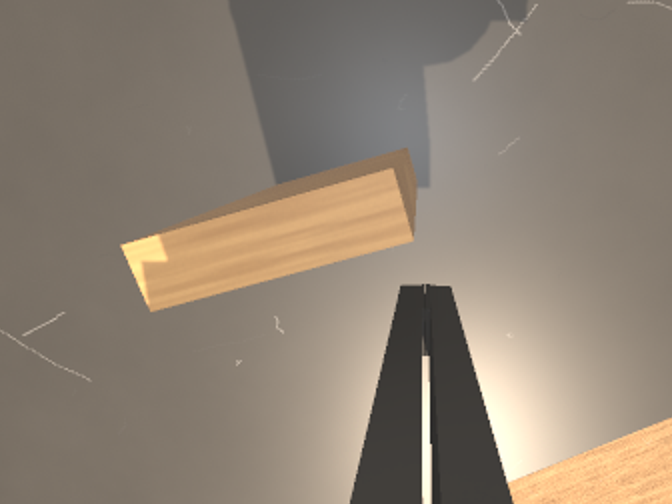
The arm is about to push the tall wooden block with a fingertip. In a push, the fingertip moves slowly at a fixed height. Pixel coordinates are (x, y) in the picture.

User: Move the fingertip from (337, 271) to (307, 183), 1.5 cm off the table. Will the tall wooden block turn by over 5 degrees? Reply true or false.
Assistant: true
